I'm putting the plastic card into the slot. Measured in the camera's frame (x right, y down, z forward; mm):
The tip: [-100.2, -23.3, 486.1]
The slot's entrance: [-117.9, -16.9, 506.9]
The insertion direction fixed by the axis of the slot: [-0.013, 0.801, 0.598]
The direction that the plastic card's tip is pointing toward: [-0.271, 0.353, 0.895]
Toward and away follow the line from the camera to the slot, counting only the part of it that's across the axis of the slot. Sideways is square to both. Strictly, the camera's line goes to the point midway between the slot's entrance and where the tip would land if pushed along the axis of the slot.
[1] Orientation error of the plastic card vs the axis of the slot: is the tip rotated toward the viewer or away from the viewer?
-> Away

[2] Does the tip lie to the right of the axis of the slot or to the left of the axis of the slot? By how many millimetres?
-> 13.7 mm right

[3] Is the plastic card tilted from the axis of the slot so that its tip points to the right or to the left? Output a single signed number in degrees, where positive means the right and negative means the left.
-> -7.3

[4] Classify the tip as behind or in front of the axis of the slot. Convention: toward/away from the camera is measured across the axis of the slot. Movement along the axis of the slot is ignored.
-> In front
